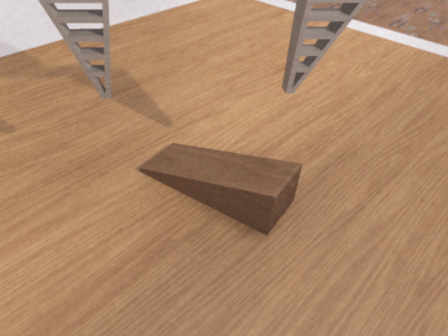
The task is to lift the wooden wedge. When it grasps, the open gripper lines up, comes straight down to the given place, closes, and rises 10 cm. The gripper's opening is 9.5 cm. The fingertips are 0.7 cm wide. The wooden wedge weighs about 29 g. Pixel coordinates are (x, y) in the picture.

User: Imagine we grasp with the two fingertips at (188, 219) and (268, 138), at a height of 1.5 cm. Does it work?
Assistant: Yes
